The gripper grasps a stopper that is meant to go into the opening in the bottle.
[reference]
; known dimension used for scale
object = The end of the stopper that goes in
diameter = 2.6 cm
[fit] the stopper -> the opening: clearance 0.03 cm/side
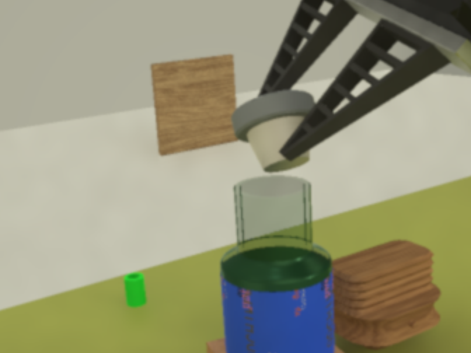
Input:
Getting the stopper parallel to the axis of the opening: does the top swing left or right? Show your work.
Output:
Leading end at (286, 164)
20 mm back along its center line: (275, 120)
If it were straight, that would be at (284, 118)
The difference has a component of 9.4 px left
At about 2.4 px/mm, that's 9.4 / 2.4 = 3.9 mm
Its top leans asin(3.9 / 20) = 11° that way, so its leading end points right
So: right
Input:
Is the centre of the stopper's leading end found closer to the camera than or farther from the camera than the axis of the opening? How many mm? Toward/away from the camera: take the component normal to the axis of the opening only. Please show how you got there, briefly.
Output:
Leading end at (286, 164), opening at (271, 186)
Gap along the axis ≈ 6.0 mm
Pushed straight in, it lands at (287, 178)
Its miss has a component of 6.7 px farther from the camera
Scale that way ≈ 0.69 px/mm
Offset = 6.7 / 0.69 = 9.7 mm
So: farther, 9.7 mm
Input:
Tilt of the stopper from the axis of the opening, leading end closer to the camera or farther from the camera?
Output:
closer
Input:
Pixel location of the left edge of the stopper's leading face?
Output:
(263, 170)
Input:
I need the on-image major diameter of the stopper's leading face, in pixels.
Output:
48 px
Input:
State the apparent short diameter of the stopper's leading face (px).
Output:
11 px
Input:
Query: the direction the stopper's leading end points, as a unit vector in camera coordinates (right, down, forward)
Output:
[0.21, 0.94, -0.26]
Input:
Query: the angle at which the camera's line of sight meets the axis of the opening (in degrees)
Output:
73 degrees
